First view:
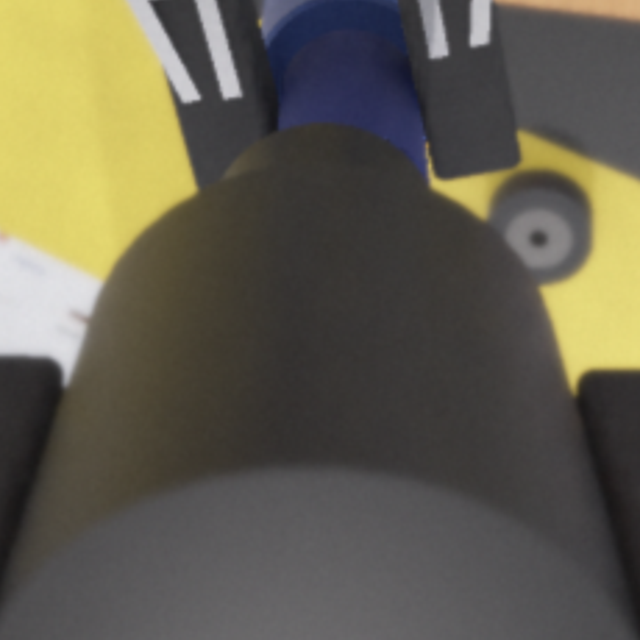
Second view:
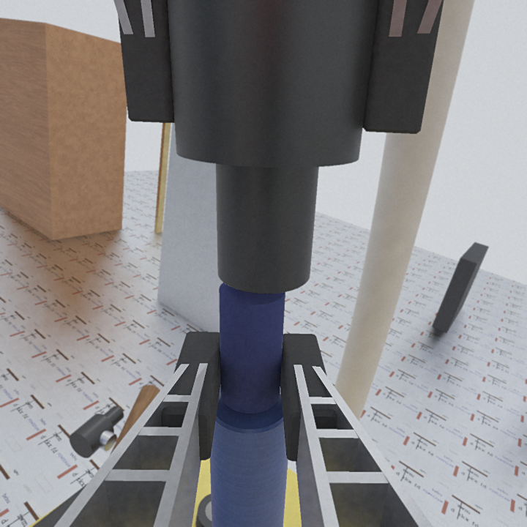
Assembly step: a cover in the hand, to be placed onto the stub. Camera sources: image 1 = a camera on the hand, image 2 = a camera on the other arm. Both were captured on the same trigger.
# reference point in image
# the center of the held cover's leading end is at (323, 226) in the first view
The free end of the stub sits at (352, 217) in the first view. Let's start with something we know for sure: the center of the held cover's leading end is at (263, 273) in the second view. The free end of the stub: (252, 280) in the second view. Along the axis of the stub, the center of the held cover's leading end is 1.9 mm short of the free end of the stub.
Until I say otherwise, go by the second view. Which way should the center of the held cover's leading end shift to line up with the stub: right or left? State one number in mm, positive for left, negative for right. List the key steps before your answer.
Leading end at (263, 273), stub at (252, 280)
Gap along the axis ≈ 1.9 mm
Pushed straight on, it lands at (263, 281)
Its miss has a component of 11.0 px right
Scale that way ≈ 4.77 px/mm
Offset = 11.0 / 4.77 = 2.3 mm
So: 2.3

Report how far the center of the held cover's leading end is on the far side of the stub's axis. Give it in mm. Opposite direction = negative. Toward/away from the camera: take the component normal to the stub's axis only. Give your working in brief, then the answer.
The second view: leading end at (263, 273), stub at (252, 280)
The first view: leading end at (323, 226), stub at (352, 217)
Let g be the gap along the axis, d the offset away from the second view's camera, and s the offset to the right in the second view
s ≈ 2.3 mm
In the second view it looks 1.5 mm out along the axis: 0.9 g + 0.43 d - 0.01 s = 1.5
In the first view it looks 0.7 mm out along the axis: 0.43 g + 0.89 d + 0.16 s = 0.7
Solving: g = 2.0 mm, d = -0.6 mm
So: -0.6

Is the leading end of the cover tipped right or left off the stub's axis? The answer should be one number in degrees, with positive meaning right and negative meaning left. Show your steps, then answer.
Leading end at (263, 273)
30 mm back along its center line: (268, 118)
If it were straight, that would be at (268, 118)
The difference has a component of 0.0 px right
At about 5.66 px/mm, that's 0.0 / 5.66 = 0.0 mm
Its back end leans asin(0.0 / 30) = 0° that way
So: 0
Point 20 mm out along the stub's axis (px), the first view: (354, 338)
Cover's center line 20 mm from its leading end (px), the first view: (321, 350)
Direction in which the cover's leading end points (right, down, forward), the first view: [0.00, -0.37, 0.93]
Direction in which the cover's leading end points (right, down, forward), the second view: [-0.03, 0.92, 0.39]
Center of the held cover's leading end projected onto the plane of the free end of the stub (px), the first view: (324, 216)

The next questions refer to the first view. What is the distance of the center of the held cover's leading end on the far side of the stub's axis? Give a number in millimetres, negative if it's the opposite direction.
-0.1

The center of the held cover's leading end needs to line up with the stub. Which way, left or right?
Right

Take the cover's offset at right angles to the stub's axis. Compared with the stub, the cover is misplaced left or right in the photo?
Left
